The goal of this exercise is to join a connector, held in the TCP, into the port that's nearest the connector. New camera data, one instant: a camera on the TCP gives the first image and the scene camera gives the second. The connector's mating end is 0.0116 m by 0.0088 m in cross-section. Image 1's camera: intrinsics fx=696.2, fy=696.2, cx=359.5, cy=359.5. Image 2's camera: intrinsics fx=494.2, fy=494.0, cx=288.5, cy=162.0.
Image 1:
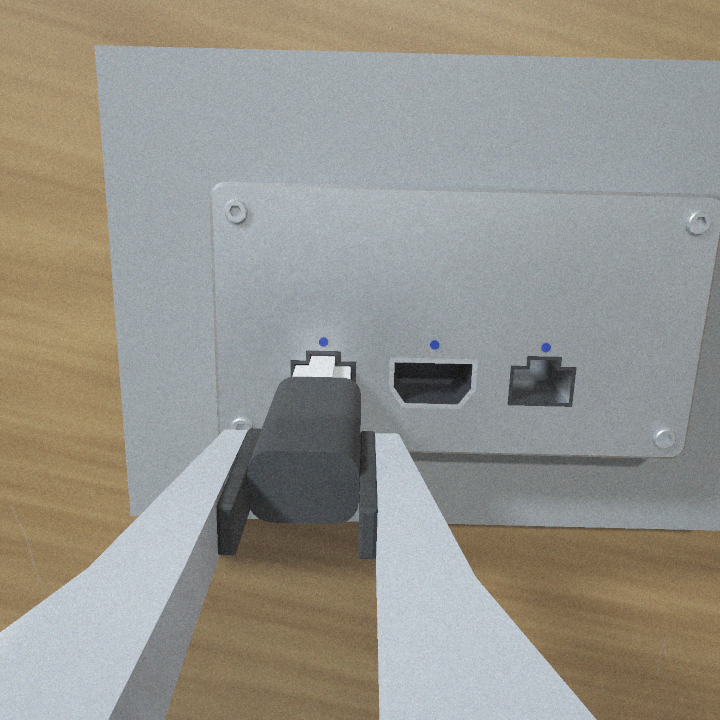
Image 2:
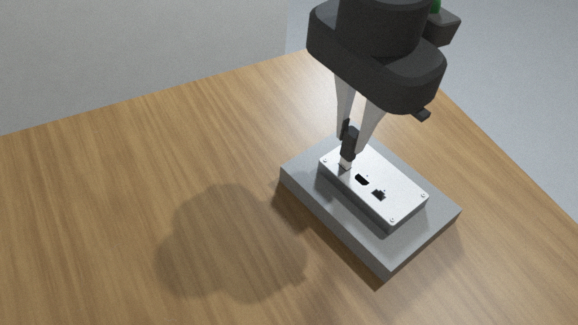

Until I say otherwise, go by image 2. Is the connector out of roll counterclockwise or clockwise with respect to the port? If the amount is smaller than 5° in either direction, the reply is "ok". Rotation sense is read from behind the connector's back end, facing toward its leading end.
ok

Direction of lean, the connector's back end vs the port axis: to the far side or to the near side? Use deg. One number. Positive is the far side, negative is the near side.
0
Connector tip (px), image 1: (323, 380)
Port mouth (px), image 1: (323, 380)
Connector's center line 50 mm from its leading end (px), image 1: (303, 486)
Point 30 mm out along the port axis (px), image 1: (313, 434)
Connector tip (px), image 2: (344, 165)
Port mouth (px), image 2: (344, 165)
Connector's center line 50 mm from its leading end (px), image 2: (353, 132)
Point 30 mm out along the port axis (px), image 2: (349, 146)
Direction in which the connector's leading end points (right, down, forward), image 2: [-0.07, 0.63, 0.77]
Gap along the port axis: 0.2 mm
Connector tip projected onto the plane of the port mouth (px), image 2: (344, 165)
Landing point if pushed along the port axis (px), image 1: (323, 380)
